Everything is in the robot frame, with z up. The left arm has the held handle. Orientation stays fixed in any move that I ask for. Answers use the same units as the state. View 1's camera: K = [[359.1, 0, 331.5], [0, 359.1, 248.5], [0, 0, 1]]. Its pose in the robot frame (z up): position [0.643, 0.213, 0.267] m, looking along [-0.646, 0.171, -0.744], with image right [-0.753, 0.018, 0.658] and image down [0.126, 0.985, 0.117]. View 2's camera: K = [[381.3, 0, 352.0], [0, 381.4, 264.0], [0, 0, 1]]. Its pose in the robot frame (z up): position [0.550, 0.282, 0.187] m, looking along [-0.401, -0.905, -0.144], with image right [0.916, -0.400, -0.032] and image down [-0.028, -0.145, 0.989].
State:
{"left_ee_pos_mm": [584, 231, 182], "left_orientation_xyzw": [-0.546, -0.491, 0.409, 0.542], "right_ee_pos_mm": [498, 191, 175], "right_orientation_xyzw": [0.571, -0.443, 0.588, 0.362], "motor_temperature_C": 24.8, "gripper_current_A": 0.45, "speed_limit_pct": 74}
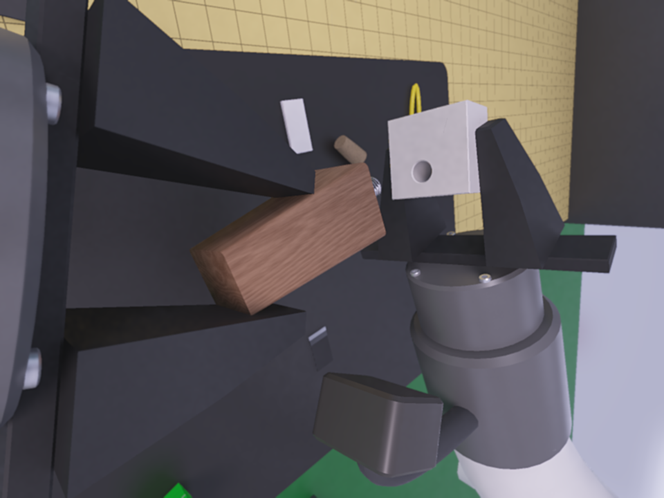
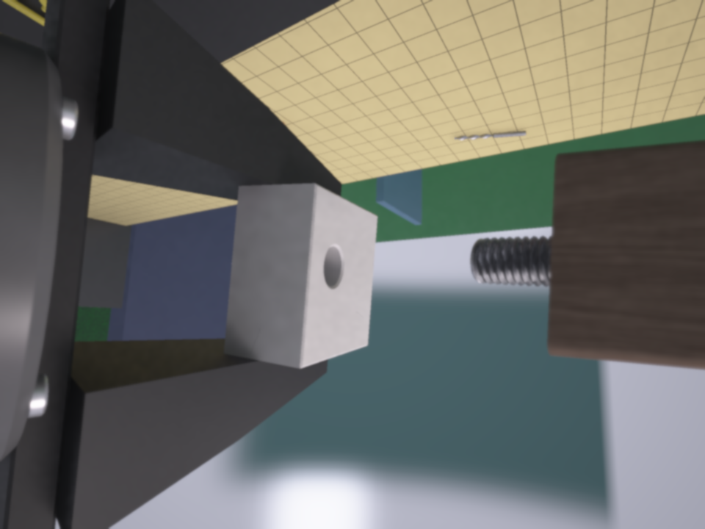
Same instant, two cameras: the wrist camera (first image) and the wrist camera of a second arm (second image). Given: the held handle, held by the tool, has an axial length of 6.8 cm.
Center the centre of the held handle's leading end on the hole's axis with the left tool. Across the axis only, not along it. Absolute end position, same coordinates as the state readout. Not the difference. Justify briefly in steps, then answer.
Now at [584, 231, 182]
Move by [0, -6, 2]
x: 584 + 0 = 584
y: 231 - 6 = 225
z: 182 + 2 = 184
So: [584, 225, 184]
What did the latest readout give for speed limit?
74%
